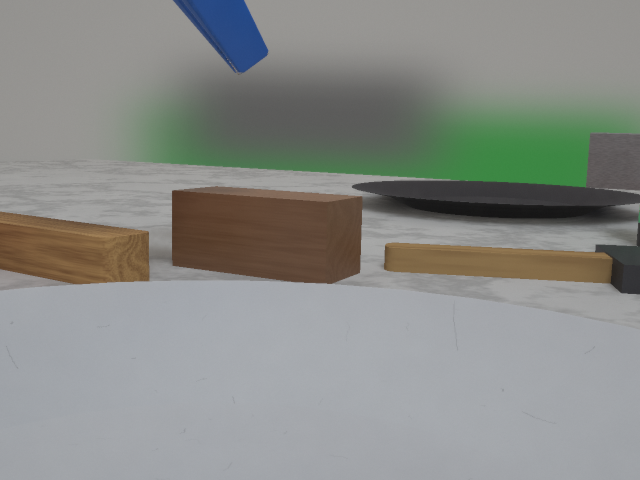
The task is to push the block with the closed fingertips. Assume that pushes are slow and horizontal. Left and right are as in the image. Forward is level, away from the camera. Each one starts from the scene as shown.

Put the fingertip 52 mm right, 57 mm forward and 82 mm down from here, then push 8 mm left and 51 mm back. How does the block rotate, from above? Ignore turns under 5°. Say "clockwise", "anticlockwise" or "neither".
clockwise

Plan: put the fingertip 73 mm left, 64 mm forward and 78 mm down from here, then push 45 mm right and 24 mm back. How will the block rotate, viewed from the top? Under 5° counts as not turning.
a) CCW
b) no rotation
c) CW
b

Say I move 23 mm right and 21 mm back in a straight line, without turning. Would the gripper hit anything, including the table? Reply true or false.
false

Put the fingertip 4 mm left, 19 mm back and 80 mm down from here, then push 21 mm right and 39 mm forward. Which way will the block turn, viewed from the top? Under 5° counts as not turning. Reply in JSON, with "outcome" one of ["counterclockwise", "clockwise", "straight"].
{"outcome": "counterclockwise"}

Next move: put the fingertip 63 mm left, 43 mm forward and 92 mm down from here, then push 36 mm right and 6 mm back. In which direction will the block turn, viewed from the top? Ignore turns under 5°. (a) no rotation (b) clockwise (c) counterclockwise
a

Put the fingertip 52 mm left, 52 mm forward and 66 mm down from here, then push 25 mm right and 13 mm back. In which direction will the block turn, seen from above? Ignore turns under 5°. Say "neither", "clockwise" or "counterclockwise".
neither
